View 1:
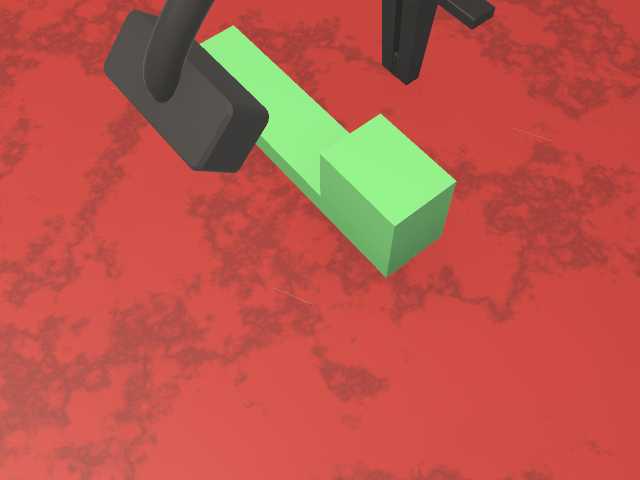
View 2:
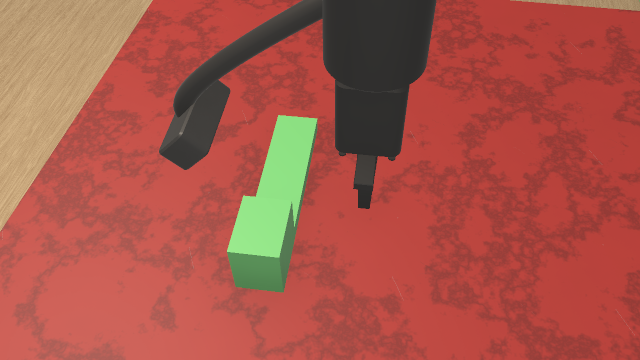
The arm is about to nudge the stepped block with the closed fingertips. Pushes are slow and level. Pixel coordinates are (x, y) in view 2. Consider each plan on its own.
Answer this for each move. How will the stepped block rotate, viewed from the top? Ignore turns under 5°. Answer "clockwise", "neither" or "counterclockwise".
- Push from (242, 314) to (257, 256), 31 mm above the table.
neither
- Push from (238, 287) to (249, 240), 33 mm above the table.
neither
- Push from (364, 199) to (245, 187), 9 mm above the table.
counterclockwise
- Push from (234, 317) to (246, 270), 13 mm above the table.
neither
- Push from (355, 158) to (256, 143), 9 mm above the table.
counterclockwise
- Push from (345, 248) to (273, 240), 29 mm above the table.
clockwise
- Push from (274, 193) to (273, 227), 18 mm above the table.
neither
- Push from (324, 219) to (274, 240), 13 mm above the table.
clockwise
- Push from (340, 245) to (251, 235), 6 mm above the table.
clockwise
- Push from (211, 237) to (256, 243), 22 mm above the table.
counterclockwise
